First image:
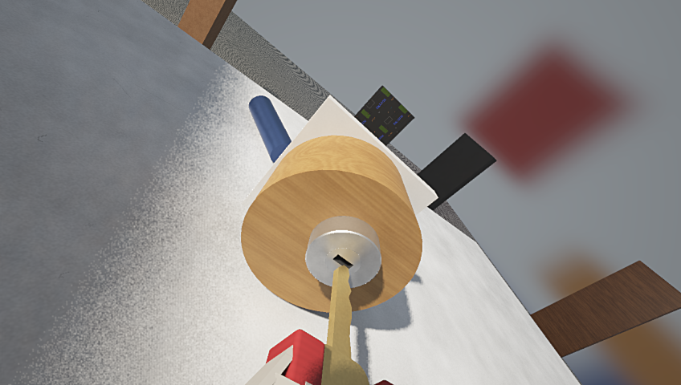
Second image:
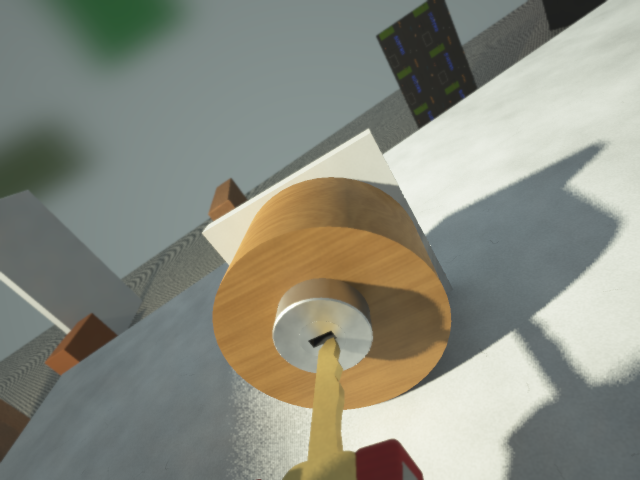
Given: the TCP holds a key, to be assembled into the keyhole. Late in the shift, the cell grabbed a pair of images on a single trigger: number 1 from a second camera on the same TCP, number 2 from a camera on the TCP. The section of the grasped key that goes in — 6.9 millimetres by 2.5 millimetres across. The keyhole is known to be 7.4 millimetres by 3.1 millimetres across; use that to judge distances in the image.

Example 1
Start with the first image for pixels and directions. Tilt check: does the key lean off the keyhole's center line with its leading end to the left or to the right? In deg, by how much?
0°
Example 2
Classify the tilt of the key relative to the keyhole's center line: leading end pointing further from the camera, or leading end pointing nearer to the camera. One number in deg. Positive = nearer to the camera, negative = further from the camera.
-2
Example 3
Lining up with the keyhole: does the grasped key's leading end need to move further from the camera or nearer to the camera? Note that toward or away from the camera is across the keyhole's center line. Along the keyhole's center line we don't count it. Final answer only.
Nearer
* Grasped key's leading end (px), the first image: (343, 268)
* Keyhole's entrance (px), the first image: (343, 262)
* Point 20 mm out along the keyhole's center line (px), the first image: (340, 310)
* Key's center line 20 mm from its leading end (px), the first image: (341, 316)
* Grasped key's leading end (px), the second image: (332, 341)
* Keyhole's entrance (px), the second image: (322, 339)
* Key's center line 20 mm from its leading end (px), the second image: (329, 406)
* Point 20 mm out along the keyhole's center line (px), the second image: (319, 404)
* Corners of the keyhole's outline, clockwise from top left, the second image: (307, 340), (331, 330), (337, 337), (313, 347)
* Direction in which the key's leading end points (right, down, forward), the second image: [0.07, -0.46, 0.88]
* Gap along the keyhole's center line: 0.2 mm
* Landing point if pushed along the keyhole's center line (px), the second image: (332, 341)
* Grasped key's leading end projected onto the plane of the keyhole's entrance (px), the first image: (343, 268)
